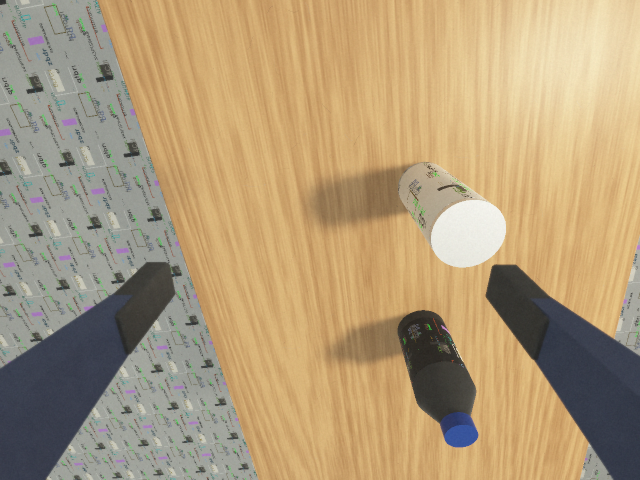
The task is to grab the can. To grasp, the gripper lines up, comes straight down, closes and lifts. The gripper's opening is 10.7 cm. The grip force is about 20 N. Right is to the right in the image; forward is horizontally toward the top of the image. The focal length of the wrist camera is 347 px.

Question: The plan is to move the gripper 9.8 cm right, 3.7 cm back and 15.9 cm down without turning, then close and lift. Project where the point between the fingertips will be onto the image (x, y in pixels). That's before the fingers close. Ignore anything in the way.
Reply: (451, 220)

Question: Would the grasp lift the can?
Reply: Yes
